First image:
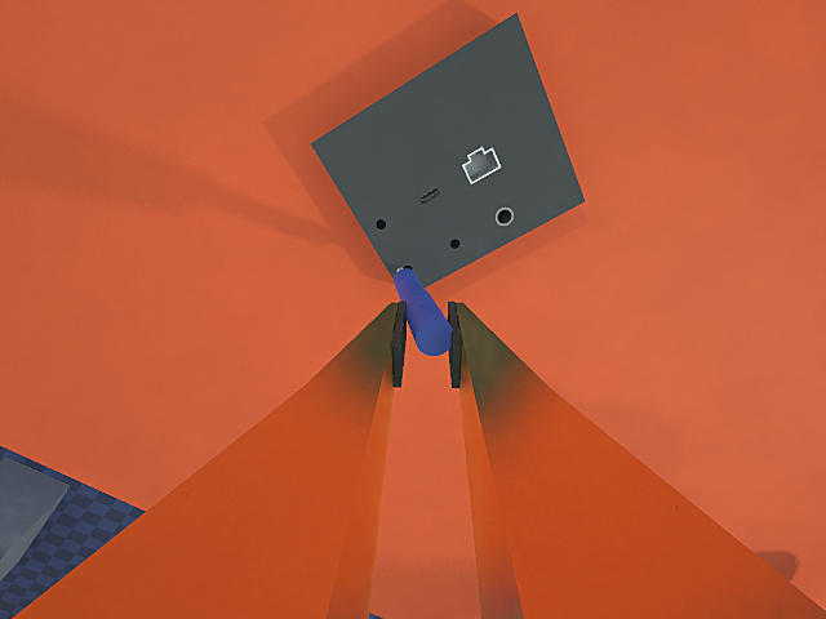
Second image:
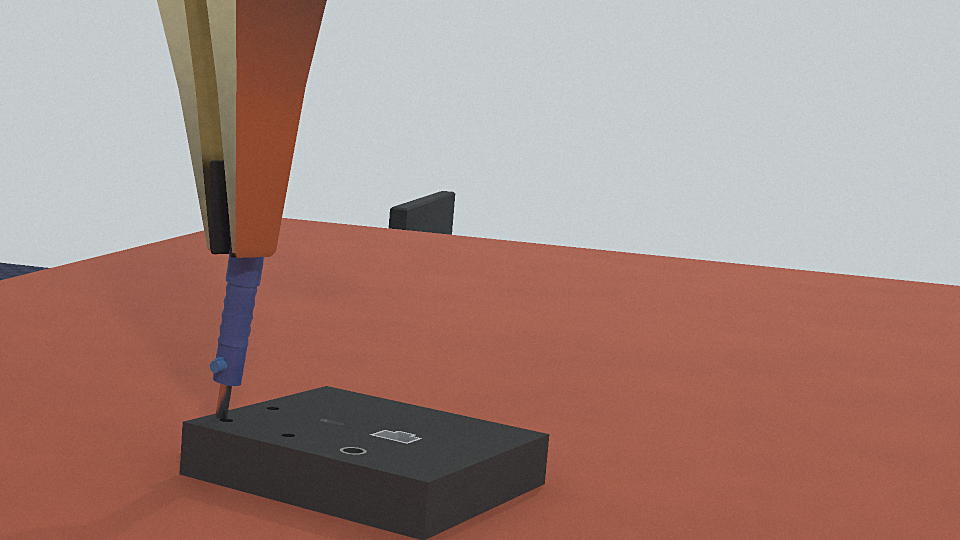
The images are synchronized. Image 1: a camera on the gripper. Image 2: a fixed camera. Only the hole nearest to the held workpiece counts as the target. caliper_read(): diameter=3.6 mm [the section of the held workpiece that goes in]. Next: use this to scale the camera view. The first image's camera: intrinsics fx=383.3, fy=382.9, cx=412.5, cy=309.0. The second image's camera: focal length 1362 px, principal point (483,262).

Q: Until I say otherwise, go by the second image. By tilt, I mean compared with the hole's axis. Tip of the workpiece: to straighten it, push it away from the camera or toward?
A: Toward
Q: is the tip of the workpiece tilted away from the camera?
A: yes
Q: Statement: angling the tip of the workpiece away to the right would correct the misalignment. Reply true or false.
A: true
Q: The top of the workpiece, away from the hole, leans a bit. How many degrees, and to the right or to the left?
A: 5.2° to the right
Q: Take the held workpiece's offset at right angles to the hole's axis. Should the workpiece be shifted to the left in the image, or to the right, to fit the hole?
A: It should be shifted to the right.
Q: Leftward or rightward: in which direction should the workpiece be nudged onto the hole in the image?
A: Rightward
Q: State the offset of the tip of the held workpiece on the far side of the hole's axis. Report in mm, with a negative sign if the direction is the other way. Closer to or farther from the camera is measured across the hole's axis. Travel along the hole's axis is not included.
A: +3
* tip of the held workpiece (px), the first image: (400,271)
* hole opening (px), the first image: (407,270)
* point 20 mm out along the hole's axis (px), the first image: (409,285)
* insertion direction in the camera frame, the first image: [-0.05, -0.39, 0.92]
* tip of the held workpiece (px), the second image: (221,416)
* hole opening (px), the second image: (226,420)
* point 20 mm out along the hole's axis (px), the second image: (230,354)
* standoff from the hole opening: 0 mm
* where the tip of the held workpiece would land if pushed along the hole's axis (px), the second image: (221,417)
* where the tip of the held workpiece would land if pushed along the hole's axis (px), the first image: (400,271)
